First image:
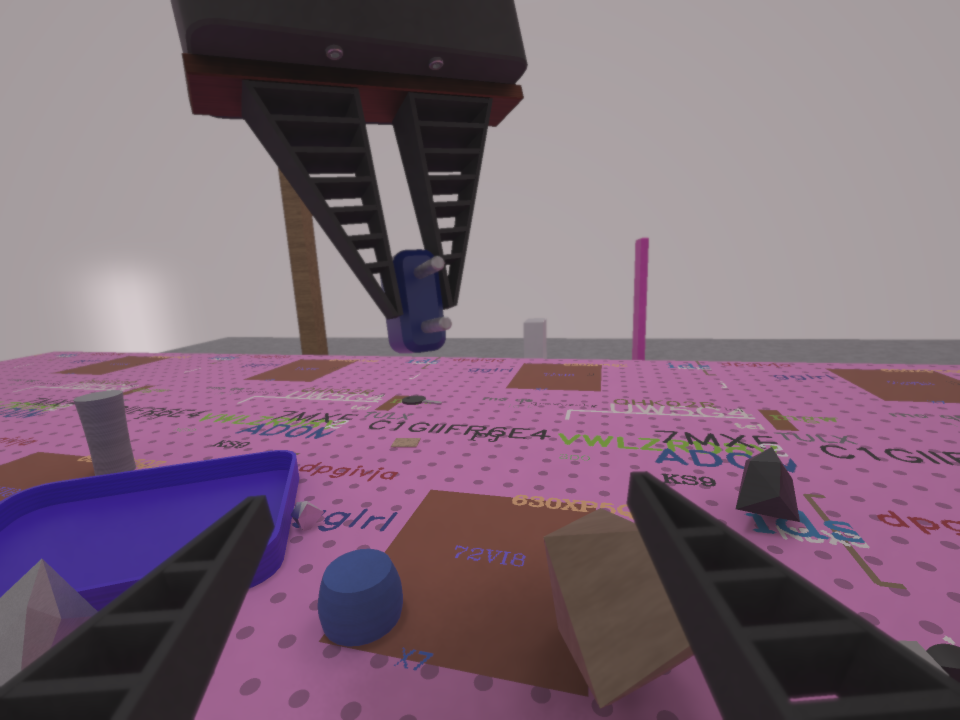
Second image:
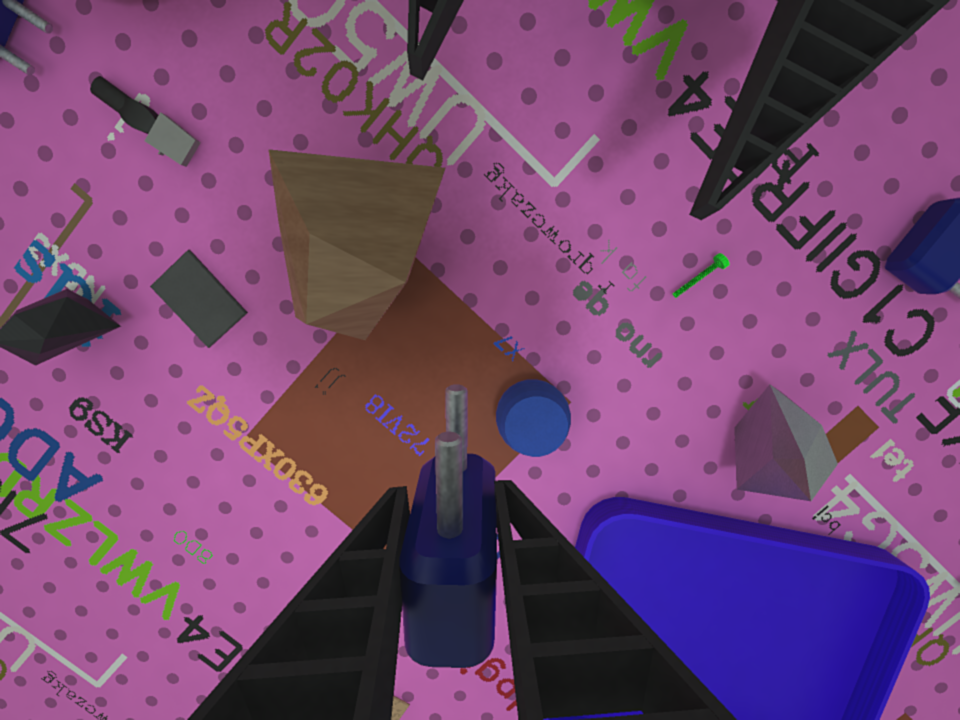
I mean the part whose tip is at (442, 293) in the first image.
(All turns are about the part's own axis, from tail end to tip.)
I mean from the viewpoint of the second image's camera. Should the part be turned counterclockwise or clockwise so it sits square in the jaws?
counterclockwise
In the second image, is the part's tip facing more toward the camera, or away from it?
toward
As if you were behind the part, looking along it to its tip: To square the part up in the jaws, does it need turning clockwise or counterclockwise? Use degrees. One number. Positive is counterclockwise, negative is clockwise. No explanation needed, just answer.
-4
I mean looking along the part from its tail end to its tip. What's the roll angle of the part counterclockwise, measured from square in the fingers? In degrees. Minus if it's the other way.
4
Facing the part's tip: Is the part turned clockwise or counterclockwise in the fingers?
clockwise
